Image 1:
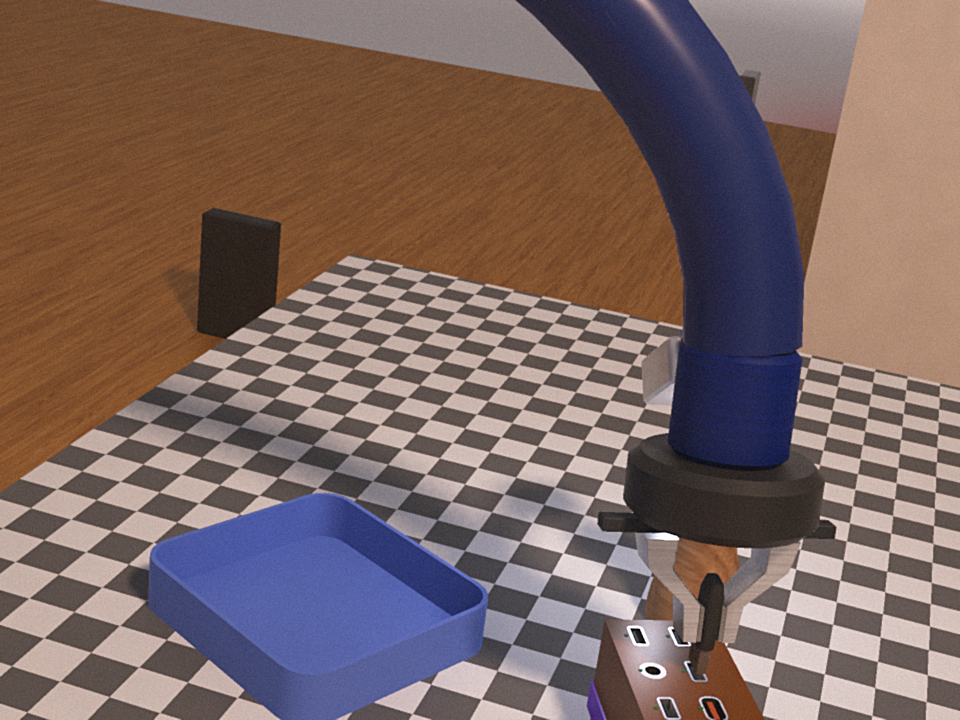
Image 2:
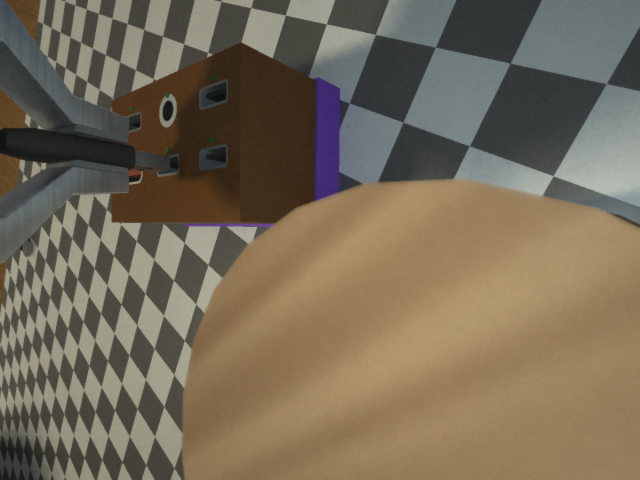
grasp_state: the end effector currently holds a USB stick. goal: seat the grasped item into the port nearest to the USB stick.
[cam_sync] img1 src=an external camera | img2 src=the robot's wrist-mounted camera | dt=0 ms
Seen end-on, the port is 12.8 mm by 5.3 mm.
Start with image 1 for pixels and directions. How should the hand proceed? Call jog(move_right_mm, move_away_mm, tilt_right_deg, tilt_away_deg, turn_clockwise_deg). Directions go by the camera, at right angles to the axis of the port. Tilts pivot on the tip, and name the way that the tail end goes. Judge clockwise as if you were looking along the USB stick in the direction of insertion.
jog(0.1, -0.2, 0, 0, 0)
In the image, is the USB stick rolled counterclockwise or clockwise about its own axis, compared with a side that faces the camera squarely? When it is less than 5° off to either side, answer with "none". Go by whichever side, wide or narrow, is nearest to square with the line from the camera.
counterclockwise
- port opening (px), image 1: [695, 671]
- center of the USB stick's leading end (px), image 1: [696, 666]
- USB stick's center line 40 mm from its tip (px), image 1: [713, 585]
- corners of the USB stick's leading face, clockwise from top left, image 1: [687, 657], [698, 657], [706, 674], [695, 674]
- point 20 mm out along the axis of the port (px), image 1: [704, 631]
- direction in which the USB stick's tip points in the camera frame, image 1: [-0.12, 0.92, 0.38]
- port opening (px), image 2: [167, 165]
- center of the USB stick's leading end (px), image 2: [161, 164]
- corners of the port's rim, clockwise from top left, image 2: [158, 160], [178, 156], [177, 171], [158, 174]
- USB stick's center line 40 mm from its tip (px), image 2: [14, 142]
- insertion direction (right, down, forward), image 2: [0.62, -0.01, 0.79]
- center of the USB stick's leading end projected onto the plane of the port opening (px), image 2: [168, 165]
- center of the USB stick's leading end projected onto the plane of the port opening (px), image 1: [695, 671]
